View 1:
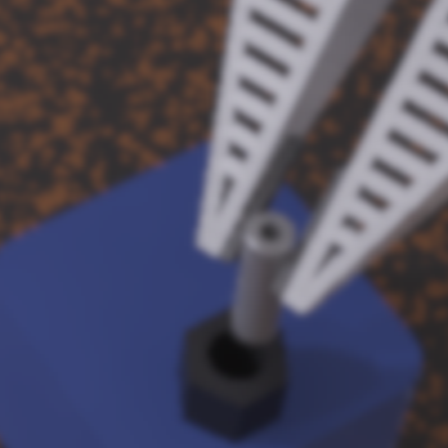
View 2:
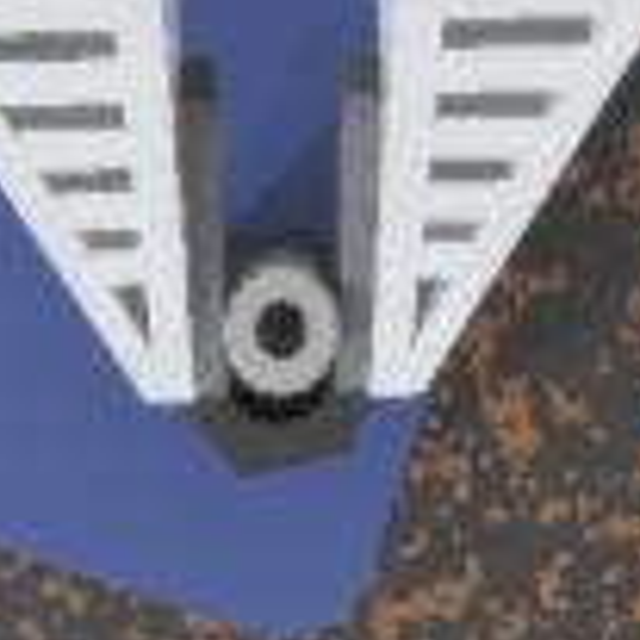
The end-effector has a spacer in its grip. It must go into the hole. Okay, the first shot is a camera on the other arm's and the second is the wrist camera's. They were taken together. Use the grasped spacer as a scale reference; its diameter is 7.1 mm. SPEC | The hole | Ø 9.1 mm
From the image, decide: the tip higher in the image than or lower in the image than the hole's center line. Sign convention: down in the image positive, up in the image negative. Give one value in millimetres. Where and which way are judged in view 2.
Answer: -3.6

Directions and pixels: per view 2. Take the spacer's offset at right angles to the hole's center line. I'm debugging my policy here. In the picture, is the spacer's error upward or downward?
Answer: Upward

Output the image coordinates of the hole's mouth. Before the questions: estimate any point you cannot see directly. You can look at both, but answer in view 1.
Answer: (236, 355)

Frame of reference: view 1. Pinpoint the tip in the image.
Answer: (255, 323)

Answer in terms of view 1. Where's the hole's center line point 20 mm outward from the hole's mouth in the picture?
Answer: (250, 284)

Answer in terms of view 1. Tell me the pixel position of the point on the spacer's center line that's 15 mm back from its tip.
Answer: (264, 267)

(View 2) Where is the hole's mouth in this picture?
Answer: (276, 358)

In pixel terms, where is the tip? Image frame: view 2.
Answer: (281, 308)

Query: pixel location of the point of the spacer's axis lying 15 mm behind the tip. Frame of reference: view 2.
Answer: (281, 321)

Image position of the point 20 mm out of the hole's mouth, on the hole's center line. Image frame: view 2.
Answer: (283, 382)

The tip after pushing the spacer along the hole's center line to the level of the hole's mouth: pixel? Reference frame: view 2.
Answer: (279, 304)

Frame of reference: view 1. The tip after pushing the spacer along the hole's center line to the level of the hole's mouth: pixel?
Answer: (251, 340)

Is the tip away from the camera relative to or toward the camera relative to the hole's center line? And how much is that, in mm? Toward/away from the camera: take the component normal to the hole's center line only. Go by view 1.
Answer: 3.2 mm away
